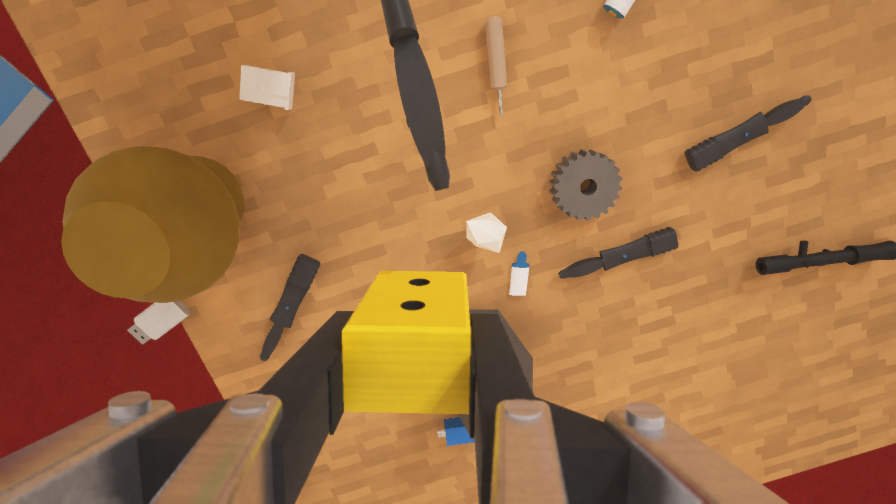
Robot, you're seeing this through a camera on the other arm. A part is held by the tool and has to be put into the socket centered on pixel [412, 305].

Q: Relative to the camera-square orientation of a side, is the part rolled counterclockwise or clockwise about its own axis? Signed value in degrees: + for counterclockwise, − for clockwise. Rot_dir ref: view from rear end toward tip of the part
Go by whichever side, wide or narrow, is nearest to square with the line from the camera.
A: 0
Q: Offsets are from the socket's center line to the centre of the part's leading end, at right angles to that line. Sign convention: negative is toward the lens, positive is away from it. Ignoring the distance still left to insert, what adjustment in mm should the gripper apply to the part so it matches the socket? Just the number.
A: -12.5
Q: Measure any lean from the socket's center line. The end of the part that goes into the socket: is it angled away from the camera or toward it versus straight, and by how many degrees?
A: Toward the camera, 4°
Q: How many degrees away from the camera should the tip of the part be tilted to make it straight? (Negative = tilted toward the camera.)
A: 4°
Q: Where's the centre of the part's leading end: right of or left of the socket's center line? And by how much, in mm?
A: Right, 5.8 mm
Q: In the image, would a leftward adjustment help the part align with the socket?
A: Yes
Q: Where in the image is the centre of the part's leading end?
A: (442, 189)
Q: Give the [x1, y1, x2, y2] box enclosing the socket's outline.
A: [400, 300, 425, 310]
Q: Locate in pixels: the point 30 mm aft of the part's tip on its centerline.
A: (406, 47)
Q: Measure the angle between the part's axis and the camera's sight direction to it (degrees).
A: 89°
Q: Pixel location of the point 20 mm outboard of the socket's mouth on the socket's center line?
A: (413, 204)
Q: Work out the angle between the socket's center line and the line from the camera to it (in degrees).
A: 73°
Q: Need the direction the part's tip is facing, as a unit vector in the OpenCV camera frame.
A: [0.24, 0.96, 0.13]
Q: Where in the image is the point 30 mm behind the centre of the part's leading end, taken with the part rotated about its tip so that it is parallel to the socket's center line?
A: (443, 41)
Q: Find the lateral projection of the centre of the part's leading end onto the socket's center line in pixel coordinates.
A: (413, 194)
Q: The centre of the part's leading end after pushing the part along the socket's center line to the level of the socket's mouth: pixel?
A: (440, 288)
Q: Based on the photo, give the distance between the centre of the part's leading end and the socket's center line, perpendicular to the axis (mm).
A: 13.8 mm
